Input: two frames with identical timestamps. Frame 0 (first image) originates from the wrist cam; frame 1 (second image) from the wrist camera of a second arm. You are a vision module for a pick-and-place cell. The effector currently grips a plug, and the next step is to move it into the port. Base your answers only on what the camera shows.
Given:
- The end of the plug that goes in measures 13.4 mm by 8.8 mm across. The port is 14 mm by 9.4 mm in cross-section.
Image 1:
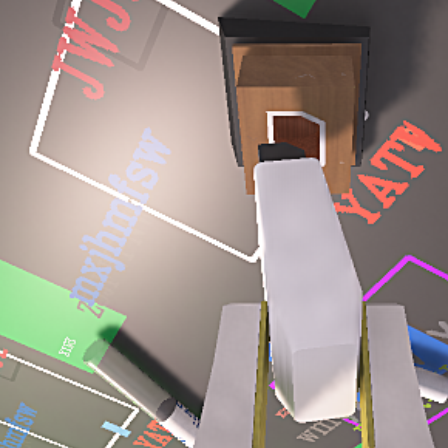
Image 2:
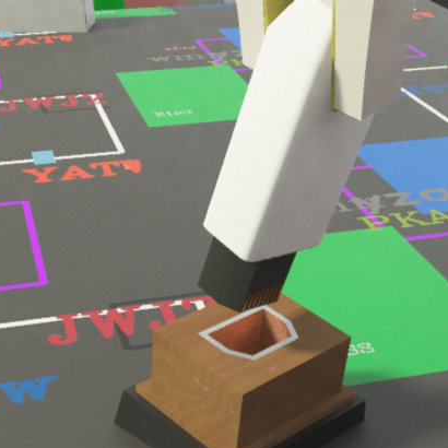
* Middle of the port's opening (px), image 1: (296, 144)
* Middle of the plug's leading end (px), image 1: (282, 172)
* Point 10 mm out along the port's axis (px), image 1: (295, 175)
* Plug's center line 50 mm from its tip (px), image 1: (323, 379)
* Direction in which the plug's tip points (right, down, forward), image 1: [-0.14, -0.47, 0.87]
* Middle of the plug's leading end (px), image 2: (241, 293)
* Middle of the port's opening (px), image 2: (253, 333)
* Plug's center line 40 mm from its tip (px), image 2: (322, 75)
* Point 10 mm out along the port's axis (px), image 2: (259, 285)
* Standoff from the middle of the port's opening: 0.7 cm
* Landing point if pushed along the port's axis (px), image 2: (237, 328)
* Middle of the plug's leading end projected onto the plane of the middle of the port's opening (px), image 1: (283, 149)
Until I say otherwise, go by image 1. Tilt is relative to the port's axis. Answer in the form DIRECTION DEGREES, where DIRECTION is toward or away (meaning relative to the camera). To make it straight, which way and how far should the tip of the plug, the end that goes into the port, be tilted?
toward 9.4
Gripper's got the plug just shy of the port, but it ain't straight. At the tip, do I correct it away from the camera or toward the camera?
Toward
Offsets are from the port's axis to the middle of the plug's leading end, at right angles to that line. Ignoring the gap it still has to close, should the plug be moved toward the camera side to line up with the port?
Yes
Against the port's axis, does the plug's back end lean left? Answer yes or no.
No
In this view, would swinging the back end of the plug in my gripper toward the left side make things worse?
No
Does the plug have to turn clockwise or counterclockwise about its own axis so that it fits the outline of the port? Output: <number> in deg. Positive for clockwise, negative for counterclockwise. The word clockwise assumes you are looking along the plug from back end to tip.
0.0
